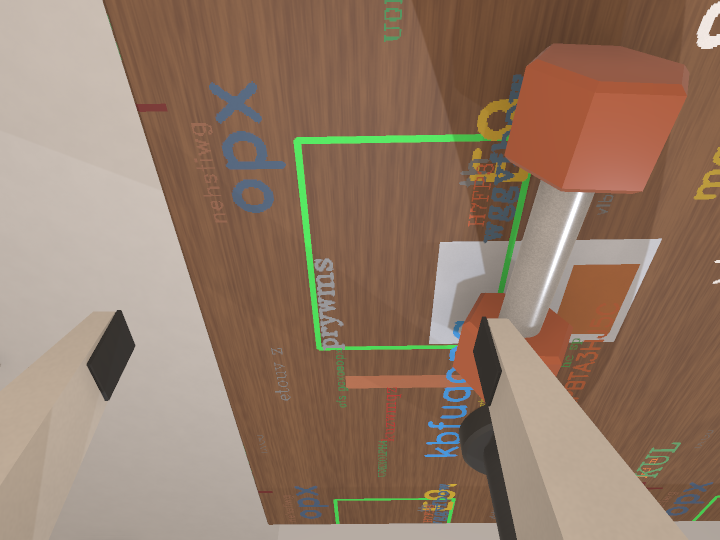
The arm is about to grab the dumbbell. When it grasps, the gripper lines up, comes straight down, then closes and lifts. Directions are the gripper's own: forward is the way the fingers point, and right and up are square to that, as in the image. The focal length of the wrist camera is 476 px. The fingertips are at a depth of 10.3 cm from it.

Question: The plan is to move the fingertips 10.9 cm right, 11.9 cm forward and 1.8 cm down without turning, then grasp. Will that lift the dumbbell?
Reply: No.

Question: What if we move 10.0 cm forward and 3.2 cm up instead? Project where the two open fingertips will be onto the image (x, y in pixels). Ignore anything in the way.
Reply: (214, 43) and (437, 50)
